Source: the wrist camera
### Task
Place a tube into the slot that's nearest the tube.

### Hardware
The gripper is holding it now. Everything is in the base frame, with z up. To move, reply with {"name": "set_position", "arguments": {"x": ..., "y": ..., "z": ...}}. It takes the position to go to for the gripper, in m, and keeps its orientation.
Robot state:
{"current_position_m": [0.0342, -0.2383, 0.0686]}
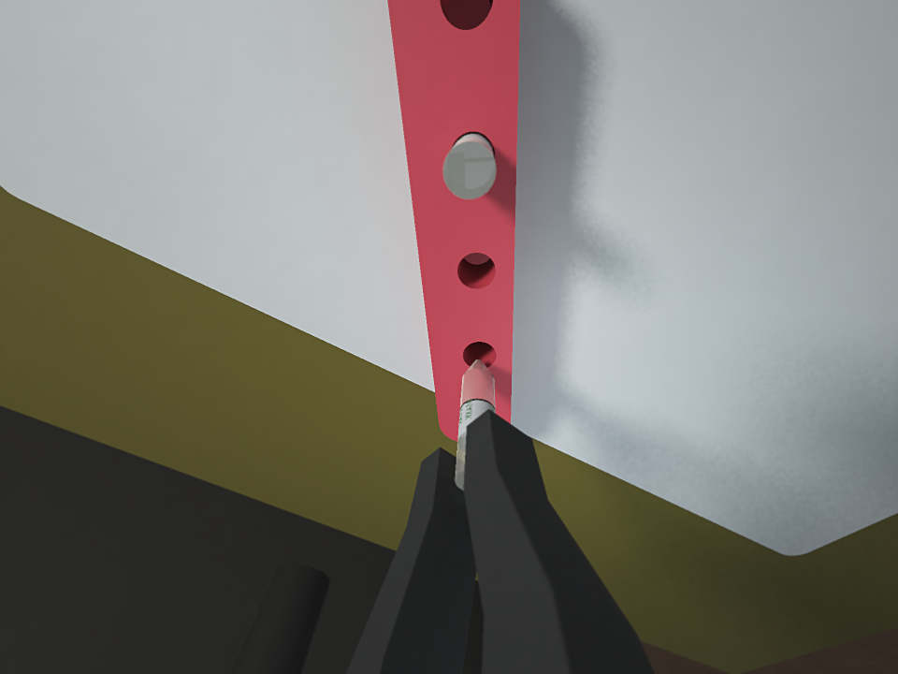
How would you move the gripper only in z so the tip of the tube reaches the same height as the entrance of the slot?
{"name": "set_position", "arguments": {"x": 0.0342, "y": -0.2383, "z": 0.0684}}
